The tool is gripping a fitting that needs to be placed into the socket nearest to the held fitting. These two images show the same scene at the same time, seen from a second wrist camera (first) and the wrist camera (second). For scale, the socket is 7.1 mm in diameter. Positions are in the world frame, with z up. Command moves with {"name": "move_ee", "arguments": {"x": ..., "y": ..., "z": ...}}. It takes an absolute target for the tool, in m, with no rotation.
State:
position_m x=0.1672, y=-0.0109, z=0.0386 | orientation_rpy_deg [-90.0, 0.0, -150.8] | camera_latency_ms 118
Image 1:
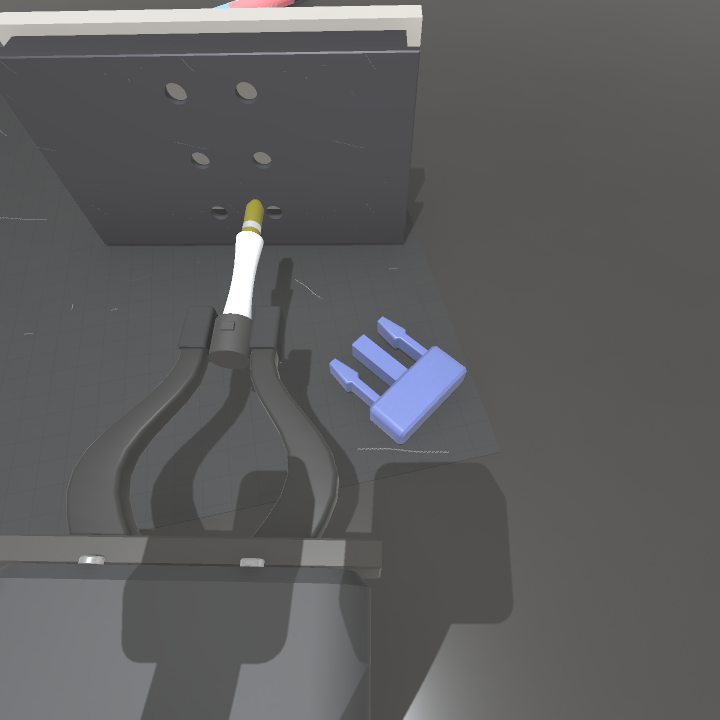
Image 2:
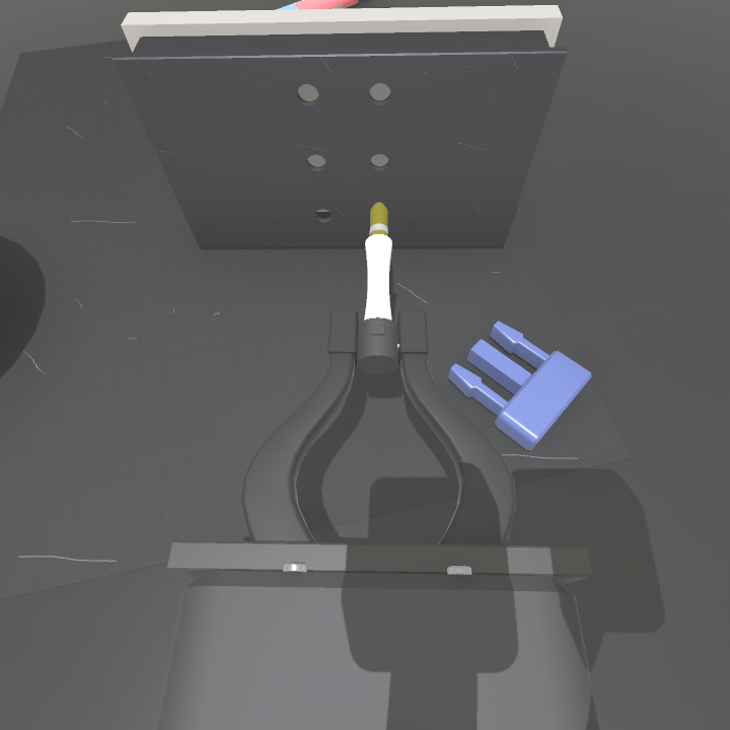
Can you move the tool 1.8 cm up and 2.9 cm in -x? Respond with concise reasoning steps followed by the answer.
Now at x=0.1672, y=-0.0109, z=0.0386
Move by x=-0.0290, y=0.0000, z=0.0180
x: 0.1672 - 0.0290 = 0.1382
y: -0.0109 + 0.0000 = -0.0109
z: 0.0386 + 0.0180 = 0.0566
So: {"name": "move_ee", "arguments": {"x": 0.1382, "y": -0.0109, "z": 0.0566}}

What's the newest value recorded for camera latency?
118 ms
